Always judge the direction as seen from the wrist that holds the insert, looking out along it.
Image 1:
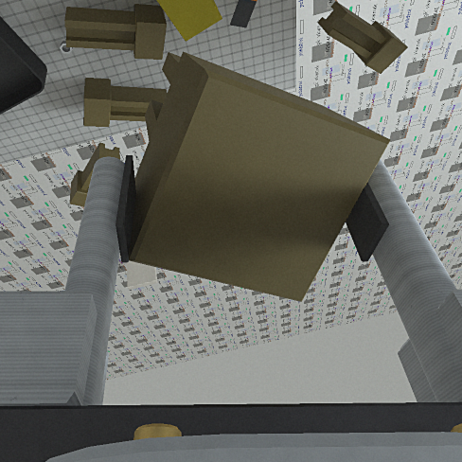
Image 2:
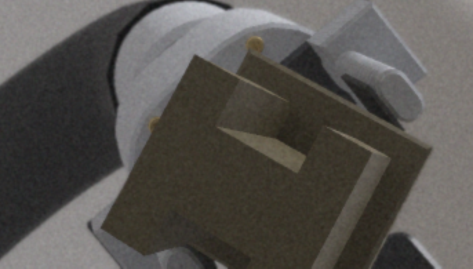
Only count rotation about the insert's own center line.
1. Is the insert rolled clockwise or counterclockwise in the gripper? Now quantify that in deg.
20.9 degrees clockwise
